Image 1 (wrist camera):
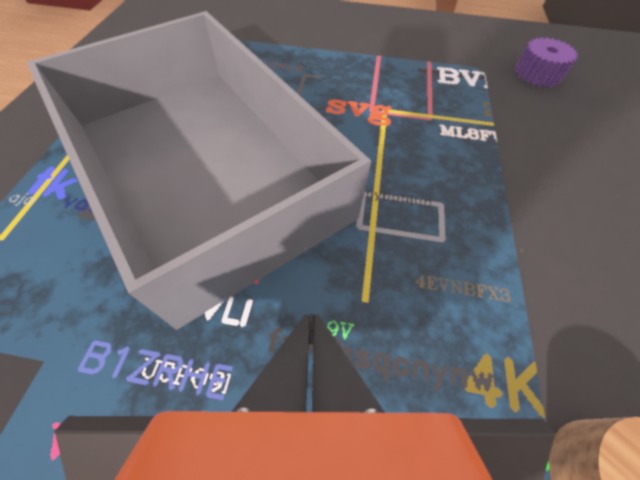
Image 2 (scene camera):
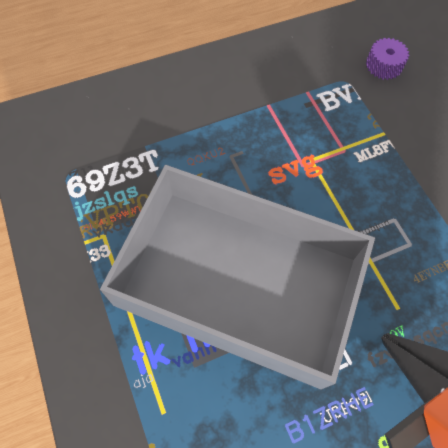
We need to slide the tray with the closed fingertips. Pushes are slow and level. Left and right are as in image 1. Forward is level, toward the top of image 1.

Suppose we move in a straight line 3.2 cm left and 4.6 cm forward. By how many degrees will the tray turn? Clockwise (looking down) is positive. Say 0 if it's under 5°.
0

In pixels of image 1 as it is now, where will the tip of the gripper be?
(258, 244)

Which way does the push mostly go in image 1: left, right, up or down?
up

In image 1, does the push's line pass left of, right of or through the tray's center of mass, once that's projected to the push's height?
Through it
